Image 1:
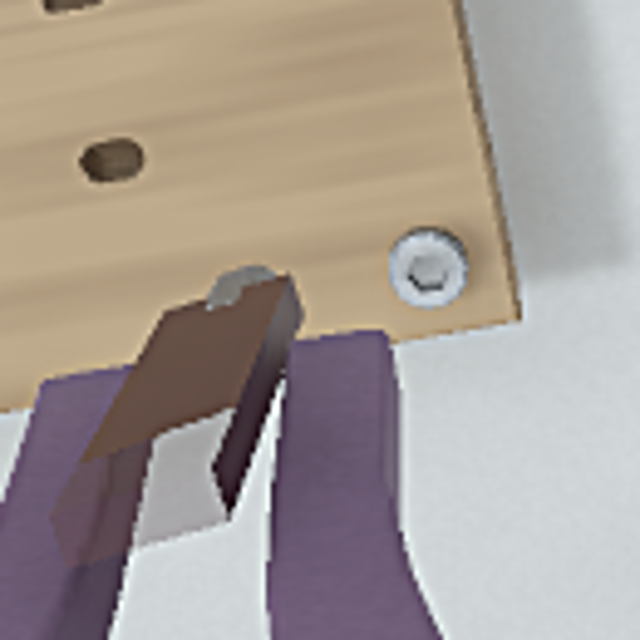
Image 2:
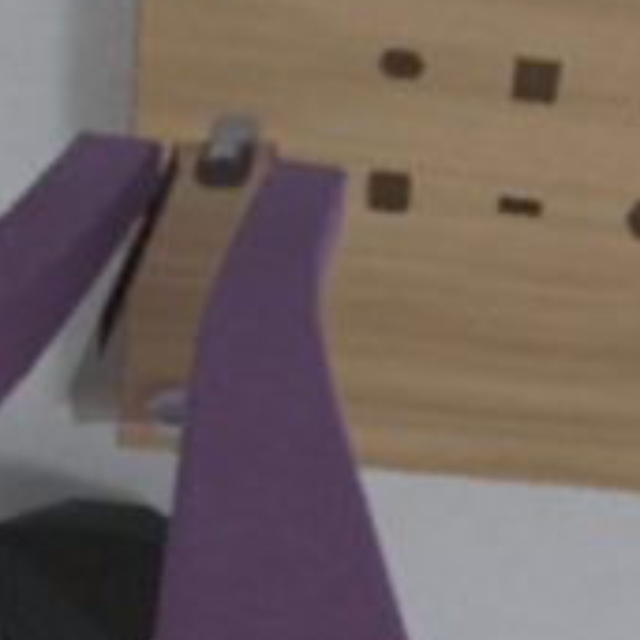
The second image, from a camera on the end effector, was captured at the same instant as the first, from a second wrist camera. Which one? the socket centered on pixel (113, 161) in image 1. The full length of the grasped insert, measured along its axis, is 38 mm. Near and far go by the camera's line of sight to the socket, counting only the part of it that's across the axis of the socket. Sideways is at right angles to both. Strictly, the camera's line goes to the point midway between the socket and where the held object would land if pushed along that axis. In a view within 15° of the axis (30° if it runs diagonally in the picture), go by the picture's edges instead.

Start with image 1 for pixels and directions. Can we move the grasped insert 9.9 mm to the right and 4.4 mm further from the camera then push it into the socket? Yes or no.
No. That move goes the wrong way. Tilt the grasped insert's tail end 5.1° to the right and 6.4° further from the camera, pivoting on its tip. Turn it 7.2° clockwise, as seen from its tail end. Shift the grasped insert 9.9 mm to the left and 4.4 mm further from the camera. Then push it straight in.
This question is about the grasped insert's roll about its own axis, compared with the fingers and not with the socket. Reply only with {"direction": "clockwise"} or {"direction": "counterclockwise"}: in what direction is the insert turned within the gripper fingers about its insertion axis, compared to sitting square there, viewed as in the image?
{"direction": "counterclockwise"}
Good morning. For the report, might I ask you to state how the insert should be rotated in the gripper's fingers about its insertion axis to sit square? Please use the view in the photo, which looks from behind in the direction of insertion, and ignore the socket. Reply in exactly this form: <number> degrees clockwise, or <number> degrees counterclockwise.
8.7 degrees clockwise
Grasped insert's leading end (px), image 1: (245,288)
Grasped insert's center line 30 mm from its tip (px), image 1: (165,461)
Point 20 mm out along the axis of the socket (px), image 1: (75,274)
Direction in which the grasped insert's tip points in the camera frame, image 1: [0.11, -0.13, 0.99]
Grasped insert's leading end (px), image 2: (237,127)
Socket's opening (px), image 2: (400,64)
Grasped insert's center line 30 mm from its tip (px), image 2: (163,333)
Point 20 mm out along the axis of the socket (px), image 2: (382,123)
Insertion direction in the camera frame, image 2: [-0.08, -0.32, 0.94]
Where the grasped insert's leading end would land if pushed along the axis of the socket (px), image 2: (286,47)
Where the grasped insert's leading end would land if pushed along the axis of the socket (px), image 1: (270,136)
